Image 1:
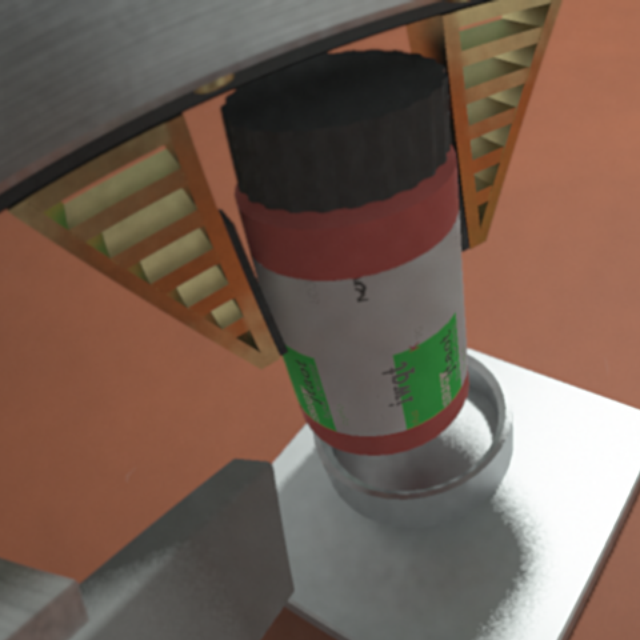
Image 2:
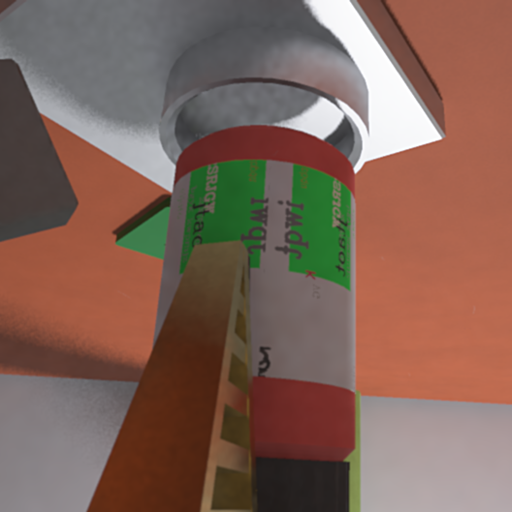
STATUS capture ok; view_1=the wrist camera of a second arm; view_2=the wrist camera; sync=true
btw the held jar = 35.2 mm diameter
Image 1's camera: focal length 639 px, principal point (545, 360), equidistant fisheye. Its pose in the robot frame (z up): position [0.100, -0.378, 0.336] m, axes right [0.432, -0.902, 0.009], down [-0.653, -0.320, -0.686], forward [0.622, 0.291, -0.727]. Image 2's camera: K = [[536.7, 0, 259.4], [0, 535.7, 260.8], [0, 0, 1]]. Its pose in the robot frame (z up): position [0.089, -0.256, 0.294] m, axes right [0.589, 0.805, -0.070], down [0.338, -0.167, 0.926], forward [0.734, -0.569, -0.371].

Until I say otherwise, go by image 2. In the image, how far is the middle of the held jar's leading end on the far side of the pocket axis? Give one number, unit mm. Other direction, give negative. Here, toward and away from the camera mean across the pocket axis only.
-4.3
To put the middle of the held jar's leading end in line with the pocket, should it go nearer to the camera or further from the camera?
Further
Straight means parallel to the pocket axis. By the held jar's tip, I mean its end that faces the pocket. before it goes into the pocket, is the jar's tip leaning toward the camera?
yes
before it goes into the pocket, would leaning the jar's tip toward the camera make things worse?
yes
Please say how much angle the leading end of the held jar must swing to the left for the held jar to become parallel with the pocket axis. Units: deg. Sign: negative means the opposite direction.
-0.7
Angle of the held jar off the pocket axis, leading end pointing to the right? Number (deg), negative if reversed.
-0.7
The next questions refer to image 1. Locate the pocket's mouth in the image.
(410, 412)
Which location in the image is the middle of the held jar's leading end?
(384, 393)
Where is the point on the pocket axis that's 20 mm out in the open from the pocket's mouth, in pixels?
(395, 346)
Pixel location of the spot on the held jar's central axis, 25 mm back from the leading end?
(366, 299)
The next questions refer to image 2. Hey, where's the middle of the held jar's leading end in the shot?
(265, 169)
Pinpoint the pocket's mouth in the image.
(263, 149)
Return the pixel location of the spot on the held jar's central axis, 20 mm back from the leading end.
(259, 264)
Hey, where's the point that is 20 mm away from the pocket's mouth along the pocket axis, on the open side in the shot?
(256, 234)
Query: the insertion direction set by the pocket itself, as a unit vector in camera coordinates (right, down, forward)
[0.07, -0.93, 0.37]
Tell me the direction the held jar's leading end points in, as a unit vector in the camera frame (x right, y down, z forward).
[0.06, -0.94, 0.33]
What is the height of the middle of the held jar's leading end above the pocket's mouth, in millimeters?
7.7 mm
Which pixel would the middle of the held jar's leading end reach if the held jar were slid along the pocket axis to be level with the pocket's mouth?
(268, 137)
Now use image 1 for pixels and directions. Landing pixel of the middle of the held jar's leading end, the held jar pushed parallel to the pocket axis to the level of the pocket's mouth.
(391, 416)
